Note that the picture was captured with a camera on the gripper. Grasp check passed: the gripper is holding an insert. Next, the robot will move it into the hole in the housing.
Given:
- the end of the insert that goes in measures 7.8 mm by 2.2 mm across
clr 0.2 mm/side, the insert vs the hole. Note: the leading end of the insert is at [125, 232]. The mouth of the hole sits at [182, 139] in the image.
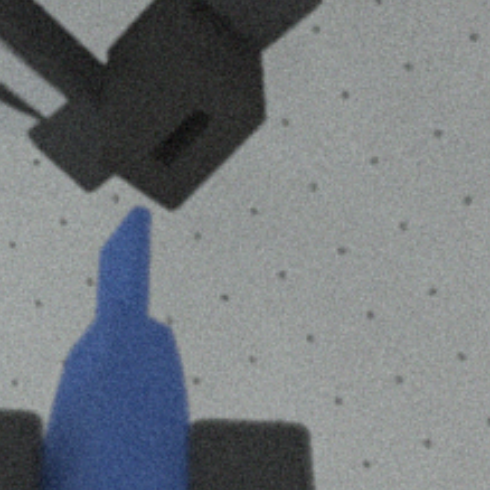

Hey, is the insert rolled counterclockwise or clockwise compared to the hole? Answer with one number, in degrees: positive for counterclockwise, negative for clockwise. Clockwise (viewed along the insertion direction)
6
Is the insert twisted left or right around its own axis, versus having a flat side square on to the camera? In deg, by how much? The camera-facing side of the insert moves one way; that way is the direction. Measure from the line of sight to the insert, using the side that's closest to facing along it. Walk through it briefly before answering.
Across its tip, its midline runs from [115, 227] to [134, 237]
Square to the camera, that would run from [114, 232] to [136, 233]
So it's rolled about 30° right
Answer: 30 degrees right
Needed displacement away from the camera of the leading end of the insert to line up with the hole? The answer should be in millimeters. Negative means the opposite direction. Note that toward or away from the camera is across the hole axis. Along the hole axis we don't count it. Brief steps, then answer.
Tip at [125, 232], hole at [182, 139]
Gap along the axis ≈ 18.6 mm
Pushed straight in, it lands at [130, 132]
Its miss has a component of 6.4 px toward the camera
Scale that way ≈ 7.81 px/mm
Offset = 6.4 / 7.81 = 0.8 mm
Answer: 0.8
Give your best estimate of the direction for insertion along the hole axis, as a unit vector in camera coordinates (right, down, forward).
[0.01, -0.57, 0.82]
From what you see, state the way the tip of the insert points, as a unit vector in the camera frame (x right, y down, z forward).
[0.01, -0.57, 0.82]
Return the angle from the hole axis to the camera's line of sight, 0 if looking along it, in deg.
33
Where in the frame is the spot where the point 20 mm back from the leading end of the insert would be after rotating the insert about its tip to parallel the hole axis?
[119, 363]
